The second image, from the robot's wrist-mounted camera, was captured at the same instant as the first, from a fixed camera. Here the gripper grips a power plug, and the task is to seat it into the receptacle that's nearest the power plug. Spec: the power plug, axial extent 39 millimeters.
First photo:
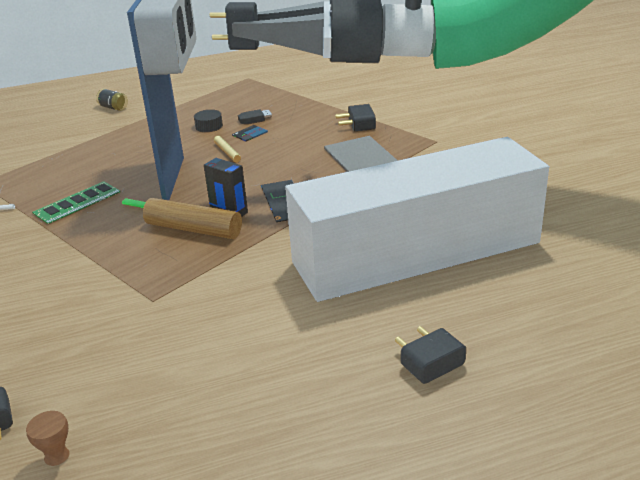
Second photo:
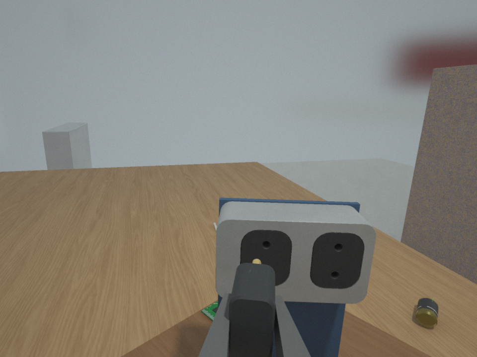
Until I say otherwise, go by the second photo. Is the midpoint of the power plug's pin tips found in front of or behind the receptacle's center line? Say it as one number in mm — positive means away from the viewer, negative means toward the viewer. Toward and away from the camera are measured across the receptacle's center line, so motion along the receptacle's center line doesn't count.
-5
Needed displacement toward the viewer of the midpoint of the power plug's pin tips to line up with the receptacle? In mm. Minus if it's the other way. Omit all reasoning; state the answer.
-5
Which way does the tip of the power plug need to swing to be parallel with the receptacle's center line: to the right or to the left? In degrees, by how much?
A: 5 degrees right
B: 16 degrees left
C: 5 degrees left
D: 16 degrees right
C
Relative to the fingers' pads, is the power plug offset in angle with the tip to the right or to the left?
Right
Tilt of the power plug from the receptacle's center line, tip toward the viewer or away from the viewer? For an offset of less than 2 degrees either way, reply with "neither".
neither
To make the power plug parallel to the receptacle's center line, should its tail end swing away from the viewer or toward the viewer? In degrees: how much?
Toward, 1 degree
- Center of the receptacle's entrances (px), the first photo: [181, 30]
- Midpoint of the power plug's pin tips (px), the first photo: [210, 26]
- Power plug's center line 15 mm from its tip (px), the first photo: [228, 26]
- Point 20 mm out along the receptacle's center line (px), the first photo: [204, 29]
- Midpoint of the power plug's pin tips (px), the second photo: [255, 278]
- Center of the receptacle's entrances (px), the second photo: [265, 259]
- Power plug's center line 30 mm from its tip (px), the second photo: [252, 320]
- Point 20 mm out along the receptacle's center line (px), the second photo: [268, 278]
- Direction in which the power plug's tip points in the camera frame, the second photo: [0.11, -0.28, 0.95]
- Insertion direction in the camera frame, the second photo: [0.02, -0.26, 0.97]
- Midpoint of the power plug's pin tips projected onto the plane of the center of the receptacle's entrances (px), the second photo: [254, 252]
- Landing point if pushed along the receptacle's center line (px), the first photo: [179, 27]
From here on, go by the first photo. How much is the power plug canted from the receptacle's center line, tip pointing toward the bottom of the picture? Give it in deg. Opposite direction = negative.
-3
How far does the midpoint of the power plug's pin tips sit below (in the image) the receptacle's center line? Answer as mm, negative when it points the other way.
-2
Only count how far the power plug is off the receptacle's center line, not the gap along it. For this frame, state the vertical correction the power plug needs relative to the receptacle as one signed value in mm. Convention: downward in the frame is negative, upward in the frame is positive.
-2 mm
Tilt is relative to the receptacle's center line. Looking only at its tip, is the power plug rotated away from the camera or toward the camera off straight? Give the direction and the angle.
Away from the camera, 5°
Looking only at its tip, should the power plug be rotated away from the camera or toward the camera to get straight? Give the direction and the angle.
Toward the camera, 5°
